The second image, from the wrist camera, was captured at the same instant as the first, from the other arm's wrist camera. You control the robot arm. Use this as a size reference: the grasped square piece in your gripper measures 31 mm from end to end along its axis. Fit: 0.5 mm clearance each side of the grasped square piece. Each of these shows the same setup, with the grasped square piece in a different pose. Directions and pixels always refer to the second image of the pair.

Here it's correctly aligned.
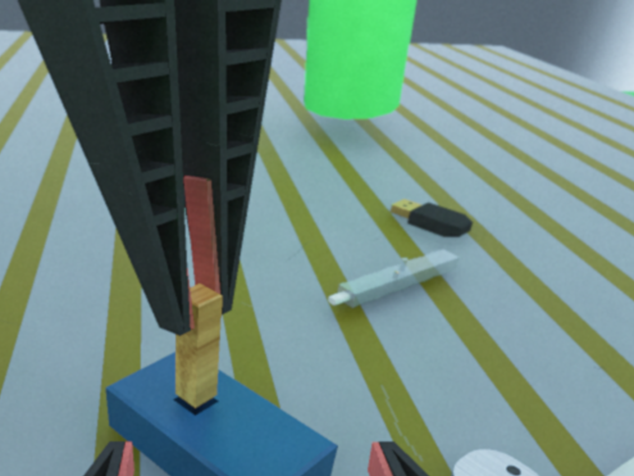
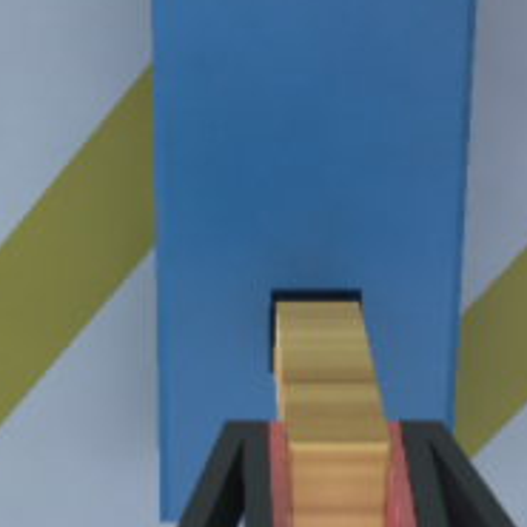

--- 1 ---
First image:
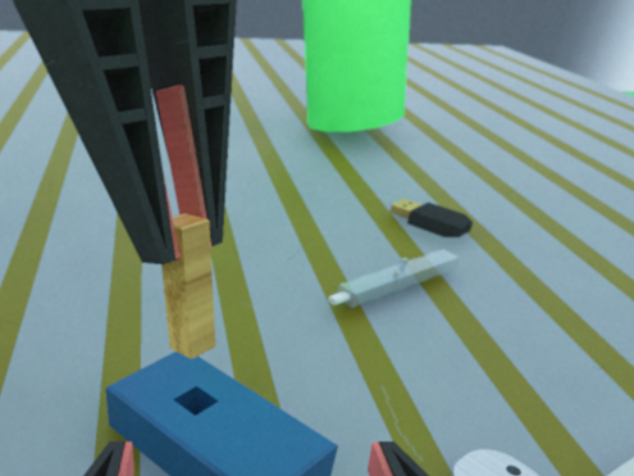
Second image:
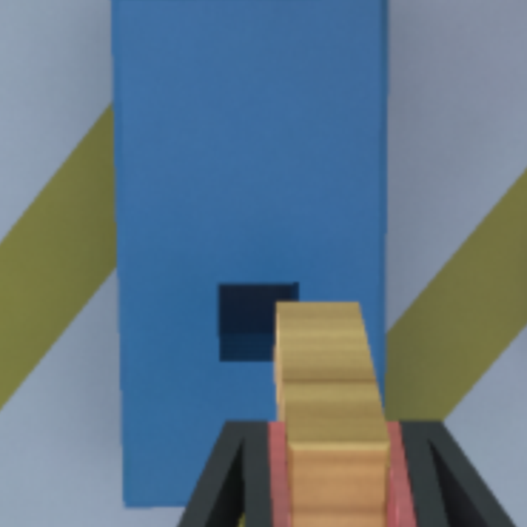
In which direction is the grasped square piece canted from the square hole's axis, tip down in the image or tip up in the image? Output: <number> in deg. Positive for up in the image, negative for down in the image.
8

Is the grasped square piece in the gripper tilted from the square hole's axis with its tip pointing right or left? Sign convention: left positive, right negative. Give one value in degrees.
-1

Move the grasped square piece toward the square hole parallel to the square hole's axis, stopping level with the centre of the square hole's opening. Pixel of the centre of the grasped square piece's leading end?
(302, 292)

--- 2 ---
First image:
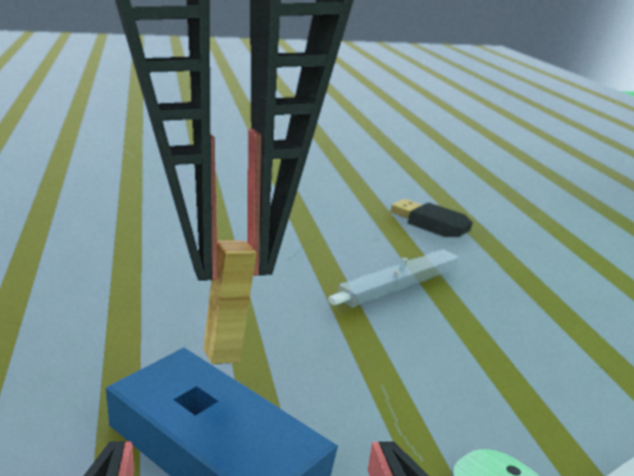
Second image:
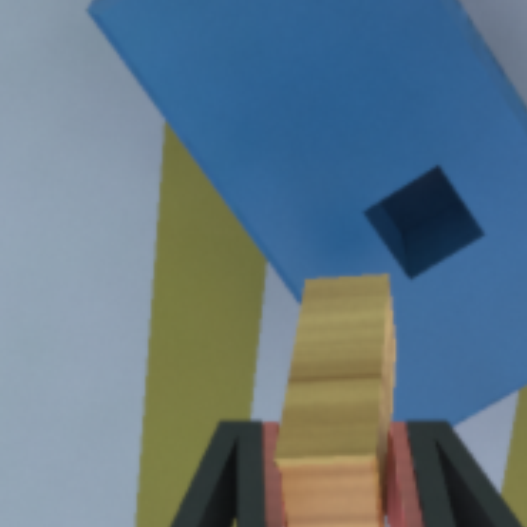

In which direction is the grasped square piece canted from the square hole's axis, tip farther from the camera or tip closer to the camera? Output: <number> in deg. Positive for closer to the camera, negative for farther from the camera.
4

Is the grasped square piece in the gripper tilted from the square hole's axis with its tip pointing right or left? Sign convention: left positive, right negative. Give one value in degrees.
-6

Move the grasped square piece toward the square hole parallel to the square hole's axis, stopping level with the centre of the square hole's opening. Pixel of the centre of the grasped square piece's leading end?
(347, 271)

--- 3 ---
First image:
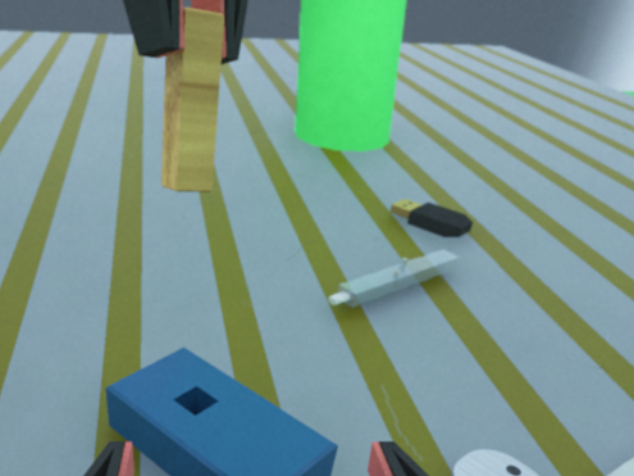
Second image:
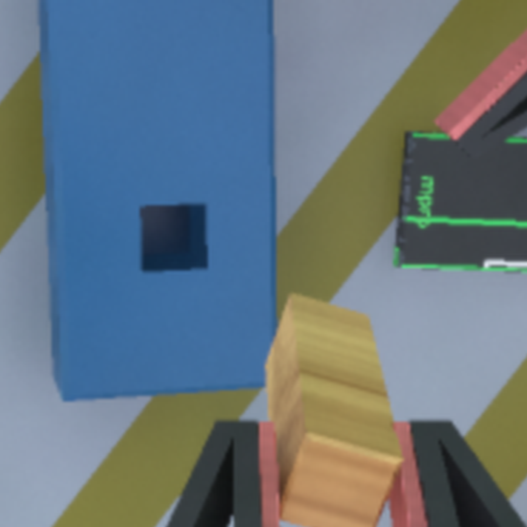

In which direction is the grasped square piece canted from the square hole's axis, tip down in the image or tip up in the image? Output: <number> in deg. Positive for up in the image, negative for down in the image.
9

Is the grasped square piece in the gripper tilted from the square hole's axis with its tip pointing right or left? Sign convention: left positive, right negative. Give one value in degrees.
-11

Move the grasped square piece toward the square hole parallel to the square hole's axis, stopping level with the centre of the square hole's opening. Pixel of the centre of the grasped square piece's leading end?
(203, 240)

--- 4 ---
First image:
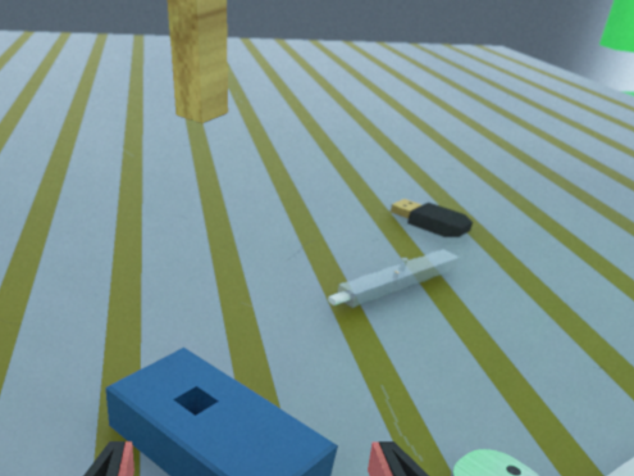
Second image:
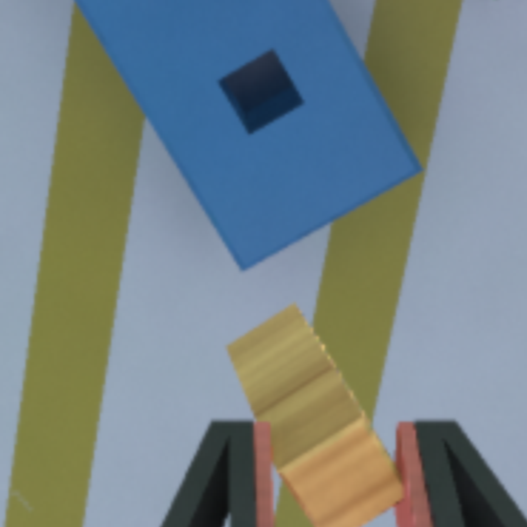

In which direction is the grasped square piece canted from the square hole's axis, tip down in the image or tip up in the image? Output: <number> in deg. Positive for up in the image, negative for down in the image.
-3

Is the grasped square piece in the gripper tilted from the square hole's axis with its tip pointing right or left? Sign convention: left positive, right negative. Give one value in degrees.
5

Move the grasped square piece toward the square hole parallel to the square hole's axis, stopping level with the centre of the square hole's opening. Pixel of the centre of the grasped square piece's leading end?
(244, 167)

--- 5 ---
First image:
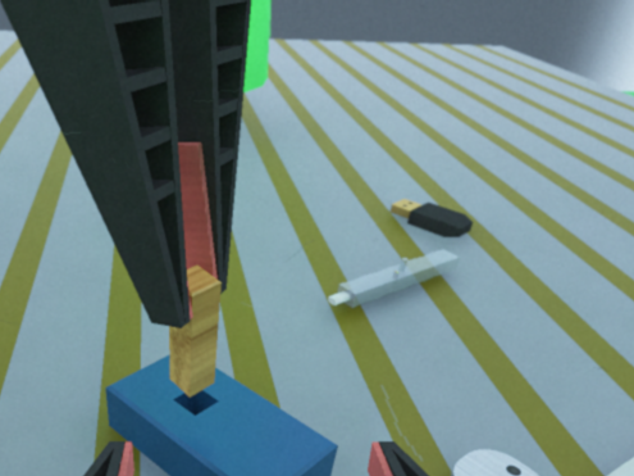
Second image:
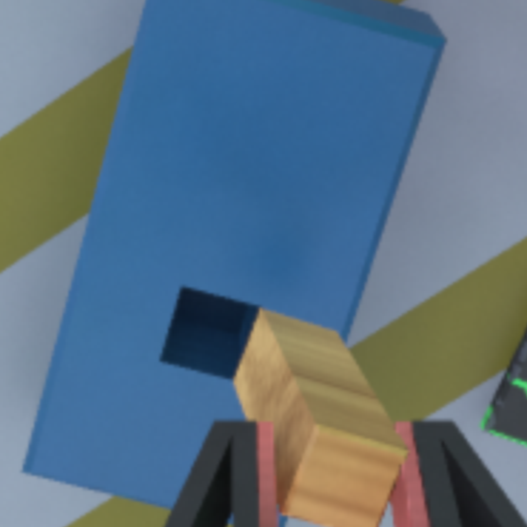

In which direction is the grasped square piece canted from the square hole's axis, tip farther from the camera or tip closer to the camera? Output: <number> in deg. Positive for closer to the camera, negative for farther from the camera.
-4

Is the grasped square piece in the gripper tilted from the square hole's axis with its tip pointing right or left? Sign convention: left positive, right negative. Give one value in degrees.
7

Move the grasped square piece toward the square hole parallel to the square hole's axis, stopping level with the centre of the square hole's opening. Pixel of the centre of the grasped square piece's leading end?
(280, 308)
